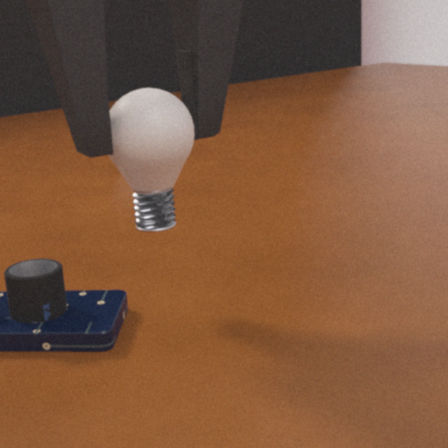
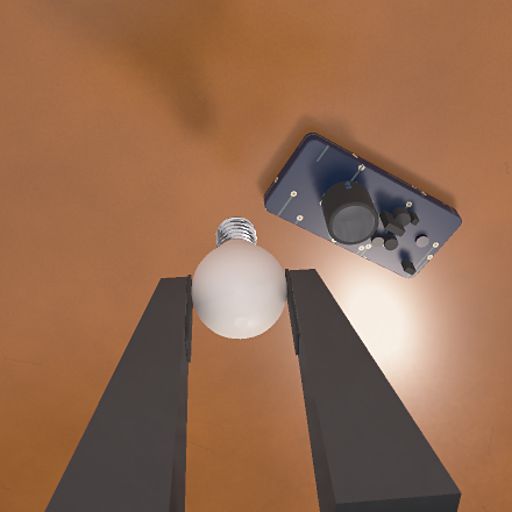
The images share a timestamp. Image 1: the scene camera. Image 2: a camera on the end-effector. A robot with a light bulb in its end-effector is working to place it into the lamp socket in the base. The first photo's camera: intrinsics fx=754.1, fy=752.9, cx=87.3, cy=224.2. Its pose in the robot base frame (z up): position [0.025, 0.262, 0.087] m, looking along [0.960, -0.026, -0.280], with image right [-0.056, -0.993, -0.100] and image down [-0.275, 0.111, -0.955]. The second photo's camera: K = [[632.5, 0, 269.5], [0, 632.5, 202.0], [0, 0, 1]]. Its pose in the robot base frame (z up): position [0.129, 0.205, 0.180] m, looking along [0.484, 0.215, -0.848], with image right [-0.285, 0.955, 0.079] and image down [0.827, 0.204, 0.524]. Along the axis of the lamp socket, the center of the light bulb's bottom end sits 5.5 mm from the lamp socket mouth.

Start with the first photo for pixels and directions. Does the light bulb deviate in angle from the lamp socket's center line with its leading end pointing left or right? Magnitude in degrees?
0 degrees
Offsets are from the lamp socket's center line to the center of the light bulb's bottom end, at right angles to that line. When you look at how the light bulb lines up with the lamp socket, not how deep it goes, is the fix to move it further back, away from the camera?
No
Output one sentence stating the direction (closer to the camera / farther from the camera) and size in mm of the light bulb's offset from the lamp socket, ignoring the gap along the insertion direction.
The light bulb is 9 mm farther from the camera.
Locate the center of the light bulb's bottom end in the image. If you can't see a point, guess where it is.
[155, 226]
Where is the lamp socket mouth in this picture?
[33, 267]
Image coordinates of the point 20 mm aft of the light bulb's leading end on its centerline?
[150, 158]
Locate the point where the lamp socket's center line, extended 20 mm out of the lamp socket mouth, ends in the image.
[24, 198]
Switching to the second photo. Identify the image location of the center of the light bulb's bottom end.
[236, 232]
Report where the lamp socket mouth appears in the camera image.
[353, 224]
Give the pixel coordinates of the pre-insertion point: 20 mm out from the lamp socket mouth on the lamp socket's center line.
[366, 263]
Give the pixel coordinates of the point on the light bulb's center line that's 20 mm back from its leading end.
[238, 273]
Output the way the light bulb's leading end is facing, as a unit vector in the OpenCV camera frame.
[-0.08, -0.52, 0.85]
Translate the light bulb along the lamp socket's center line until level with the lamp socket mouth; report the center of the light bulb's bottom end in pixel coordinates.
[235, 222]
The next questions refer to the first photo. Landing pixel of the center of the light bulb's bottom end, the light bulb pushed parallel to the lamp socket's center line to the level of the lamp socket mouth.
[157, 244]
